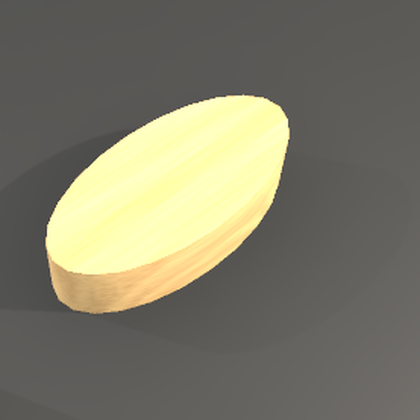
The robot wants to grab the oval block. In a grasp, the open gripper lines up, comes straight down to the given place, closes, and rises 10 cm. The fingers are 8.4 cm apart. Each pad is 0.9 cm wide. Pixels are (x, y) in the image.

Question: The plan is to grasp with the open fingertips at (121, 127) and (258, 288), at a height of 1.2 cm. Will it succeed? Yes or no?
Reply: Yes
